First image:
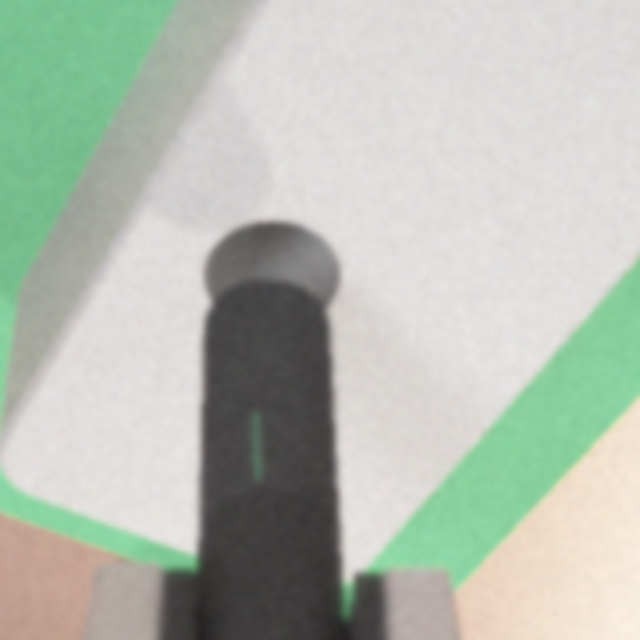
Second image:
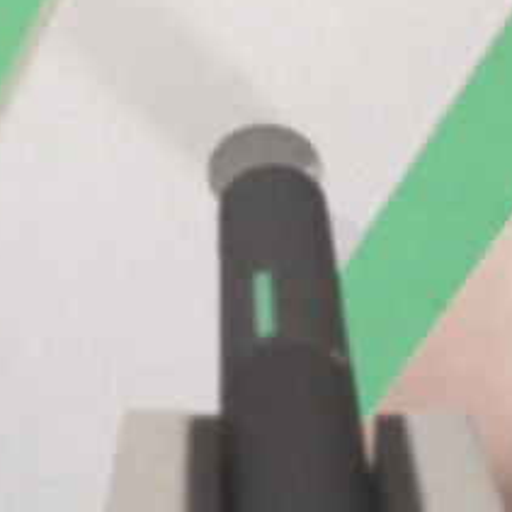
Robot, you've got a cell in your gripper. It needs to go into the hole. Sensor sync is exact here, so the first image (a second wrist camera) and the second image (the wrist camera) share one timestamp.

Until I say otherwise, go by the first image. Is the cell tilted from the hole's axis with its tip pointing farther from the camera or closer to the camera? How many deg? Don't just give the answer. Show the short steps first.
Tip at (266, 327)
30 mm back along its center line: (270, 607)
If it were straight, that would be at (270, 607)
The difference has a component of 0.0 px closer to the camera
At about 9.49 px/mm, that's 0.0 / 9.49 = 0.0 mm
Its rear end leans asin(0.0 / 30) = 0° that way
=> 0°

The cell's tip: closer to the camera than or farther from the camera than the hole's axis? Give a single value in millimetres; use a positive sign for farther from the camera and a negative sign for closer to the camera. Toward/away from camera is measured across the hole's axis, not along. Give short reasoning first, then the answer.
The first image: tip at (266, 327), hole at (272, 277)
The second image: tip at (272, 208), hole at (264, 173)
Let g be the gap along the axis, d the offset away from the first image's camera, and s the offset to the right in the first image
s ≈ -0.5 mm
In the first image it looks 4.0 mm out along the axis: 0.61 g + 0.79 d = 4.0
In the second image it looks 3.3 mm out along the axis: 0.55 g - 0.83 d - 0.03 s = 3.3
Solving: g = 6.3 mm, d = 0.2 mm
=> 0.2

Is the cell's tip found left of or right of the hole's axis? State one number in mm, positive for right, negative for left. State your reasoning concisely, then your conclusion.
Tip at (266, 327), hole at (272, 277)
Gap along the axis ≈ 6.2 mm
Pushed straight in, it lands at (266, 279)
Its miss has a component of 6.1 px left
Scale that way ≈ 12.02 px/mm
Offset = 6.1 / 12.02 = 0.5 mm
=> -0.5
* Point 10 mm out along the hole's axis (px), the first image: (273, 356)
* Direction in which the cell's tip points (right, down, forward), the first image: [-0.02, -0.75, 0.66]
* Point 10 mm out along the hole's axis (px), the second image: (269, 235)
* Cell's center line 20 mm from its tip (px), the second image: (285, 360)
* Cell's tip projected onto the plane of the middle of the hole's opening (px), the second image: (269, 171)

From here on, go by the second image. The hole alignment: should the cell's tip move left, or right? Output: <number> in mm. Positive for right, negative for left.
-0.5
